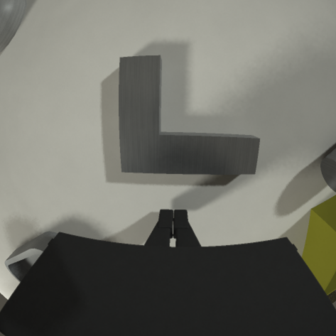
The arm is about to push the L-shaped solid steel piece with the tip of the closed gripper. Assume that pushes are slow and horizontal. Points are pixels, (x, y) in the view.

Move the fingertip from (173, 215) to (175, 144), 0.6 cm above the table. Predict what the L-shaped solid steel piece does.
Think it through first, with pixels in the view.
In the view, it goes mostly up.
The center of mass is at (173, 132).
The push's line passes through the center of mass.
Pushing up, through the center of mass, slides it with almost no turn.
Answer: It slides along with almost no turn.
